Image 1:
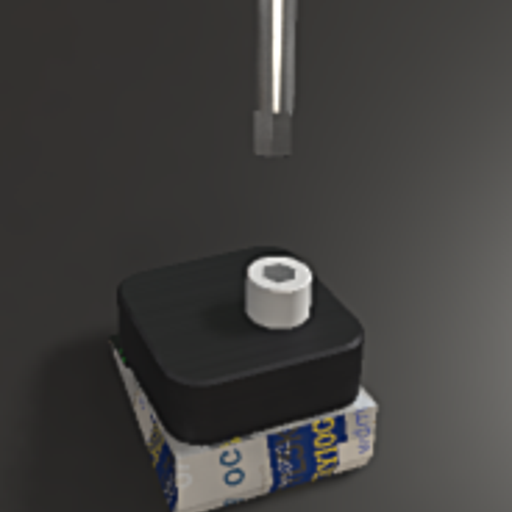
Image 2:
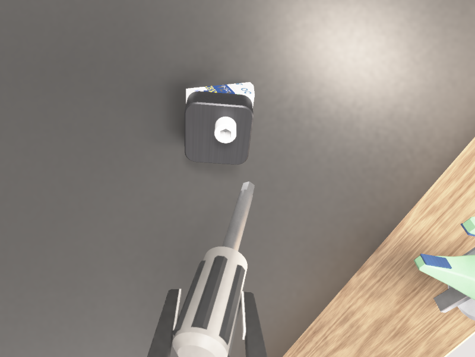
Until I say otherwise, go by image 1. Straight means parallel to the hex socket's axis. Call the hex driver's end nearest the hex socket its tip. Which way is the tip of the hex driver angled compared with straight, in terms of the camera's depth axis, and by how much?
Toward the camera, 14°
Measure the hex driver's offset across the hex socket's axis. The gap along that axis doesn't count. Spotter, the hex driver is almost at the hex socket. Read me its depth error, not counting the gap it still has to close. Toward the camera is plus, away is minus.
+19.5 mm
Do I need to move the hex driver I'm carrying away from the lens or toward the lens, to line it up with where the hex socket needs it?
I need to move it away from the lens.
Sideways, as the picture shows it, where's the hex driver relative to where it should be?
Too far left
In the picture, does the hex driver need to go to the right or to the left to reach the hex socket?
It needs to go to the right.
